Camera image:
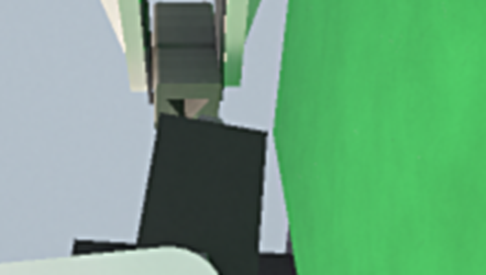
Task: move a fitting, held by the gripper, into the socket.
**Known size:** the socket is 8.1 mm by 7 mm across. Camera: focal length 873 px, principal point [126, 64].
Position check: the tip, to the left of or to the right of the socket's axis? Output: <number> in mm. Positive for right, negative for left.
4.0
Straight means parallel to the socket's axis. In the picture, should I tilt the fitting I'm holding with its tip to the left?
Yes
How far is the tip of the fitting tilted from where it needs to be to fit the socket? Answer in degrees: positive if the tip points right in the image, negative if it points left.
+10°
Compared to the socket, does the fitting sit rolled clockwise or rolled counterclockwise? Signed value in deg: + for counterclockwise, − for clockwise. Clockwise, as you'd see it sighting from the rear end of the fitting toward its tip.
-5
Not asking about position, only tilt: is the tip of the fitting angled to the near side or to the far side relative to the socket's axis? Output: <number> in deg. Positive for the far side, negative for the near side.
-2
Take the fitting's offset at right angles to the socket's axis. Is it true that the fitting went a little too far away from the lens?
No
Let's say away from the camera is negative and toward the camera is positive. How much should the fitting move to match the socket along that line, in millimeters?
-2.6 mm
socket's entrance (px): [187, 107]
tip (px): [210, 119]
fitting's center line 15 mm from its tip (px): [201, 188]
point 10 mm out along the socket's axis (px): [189, 149]
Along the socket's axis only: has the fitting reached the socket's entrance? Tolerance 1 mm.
no
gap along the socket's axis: 5.6 mm
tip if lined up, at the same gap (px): [188, 130]
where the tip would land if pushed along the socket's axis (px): [208, 96]
